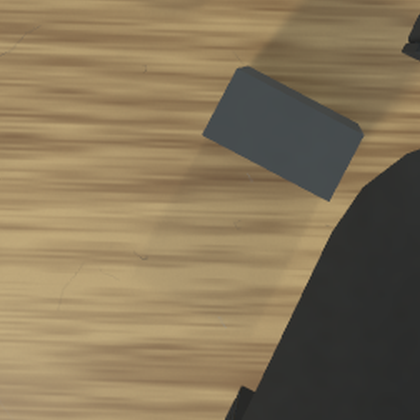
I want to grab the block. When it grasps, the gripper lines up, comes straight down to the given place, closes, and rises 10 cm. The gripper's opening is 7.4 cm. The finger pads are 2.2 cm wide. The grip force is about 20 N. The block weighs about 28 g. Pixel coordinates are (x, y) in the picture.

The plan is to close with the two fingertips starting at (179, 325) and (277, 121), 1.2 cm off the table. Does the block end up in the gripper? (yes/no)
no
